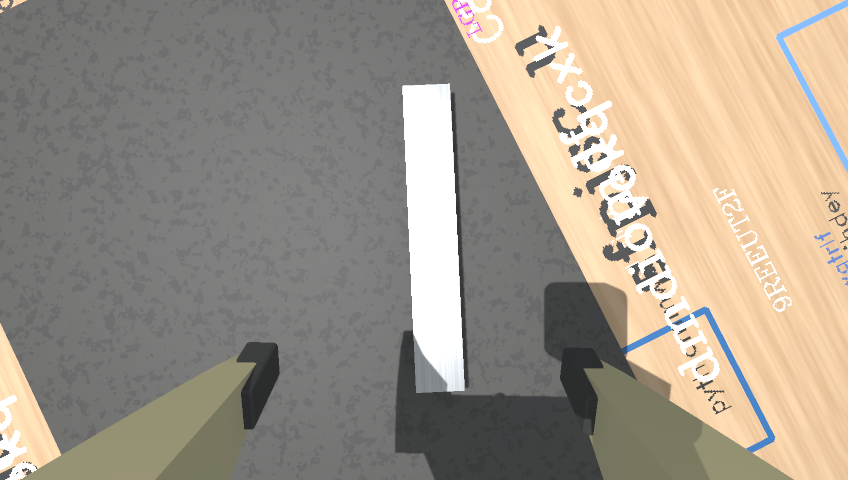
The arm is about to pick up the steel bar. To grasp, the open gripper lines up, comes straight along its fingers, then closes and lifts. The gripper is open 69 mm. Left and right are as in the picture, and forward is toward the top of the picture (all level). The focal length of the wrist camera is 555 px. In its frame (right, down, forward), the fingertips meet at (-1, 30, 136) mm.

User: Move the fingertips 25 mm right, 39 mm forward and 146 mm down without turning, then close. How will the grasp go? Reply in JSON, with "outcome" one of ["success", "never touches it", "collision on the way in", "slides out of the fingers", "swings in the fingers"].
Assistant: {"outcome": "success"}

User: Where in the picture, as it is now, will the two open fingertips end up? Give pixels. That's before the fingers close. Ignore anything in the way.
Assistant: (403, 232) and (537, 234)

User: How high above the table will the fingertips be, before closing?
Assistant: 7 mm

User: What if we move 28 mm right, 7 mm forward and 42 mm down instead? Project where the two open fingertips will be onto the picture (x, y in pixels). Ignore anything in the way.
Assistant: (401, 314) and (616, 318)

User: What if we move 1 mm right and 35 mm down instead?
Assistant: (312, 339) and (536, 343)
